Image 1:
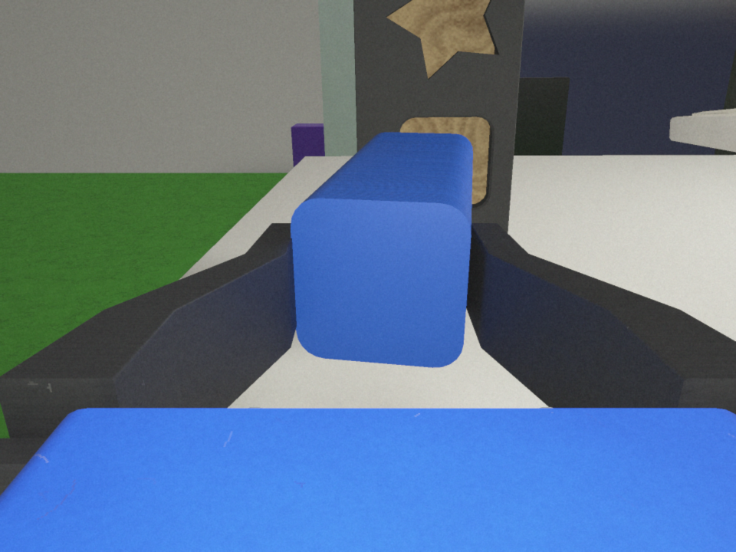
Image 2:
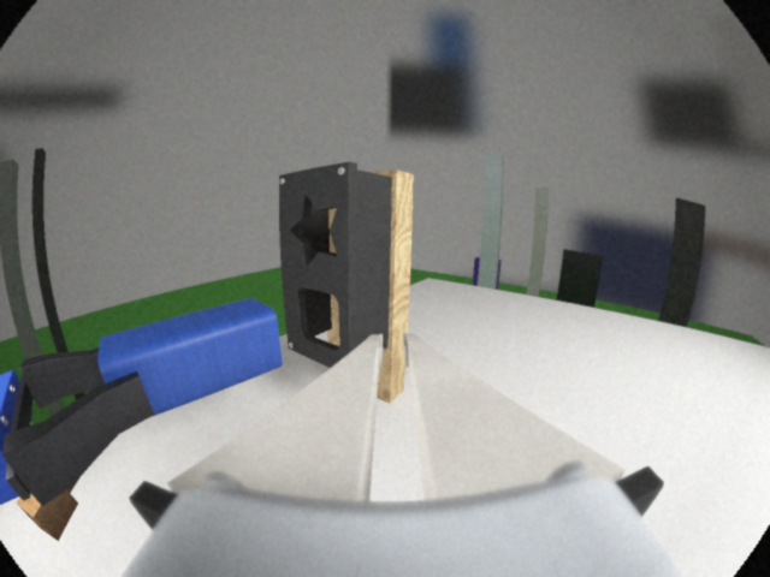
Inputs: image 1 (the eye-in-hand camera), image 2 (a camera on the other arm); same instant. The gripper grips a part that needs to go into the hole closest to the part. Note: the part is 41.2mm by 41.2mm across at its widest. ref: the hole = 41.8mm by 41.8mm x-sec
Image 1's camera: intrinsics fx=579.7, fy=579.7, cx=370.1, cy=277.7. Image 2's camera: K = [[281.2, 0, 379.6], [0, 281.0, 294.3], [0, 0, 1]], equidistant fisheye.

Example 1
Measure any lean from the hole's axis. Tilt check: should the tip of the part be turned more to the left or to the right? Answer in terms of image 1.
left
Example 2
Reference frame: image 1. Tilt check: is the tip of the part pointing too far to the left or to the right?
right
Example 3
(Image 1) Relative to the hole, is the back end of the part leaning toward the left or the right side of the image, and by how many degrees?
Toward the left side, 6 degrees
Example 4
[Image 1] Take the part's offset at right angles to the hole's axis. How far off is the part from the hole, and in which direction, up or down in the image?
1 mm down
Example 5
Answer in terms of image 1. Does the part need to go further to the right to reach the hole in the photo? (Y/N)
Y
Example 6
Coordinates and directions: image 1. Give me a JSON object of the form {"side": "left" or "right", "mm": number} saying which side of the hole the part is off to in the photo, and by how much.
{"side": "left", "mm": 12}
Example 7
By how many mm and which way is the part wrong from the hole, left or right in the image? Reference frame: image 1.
12 mm left
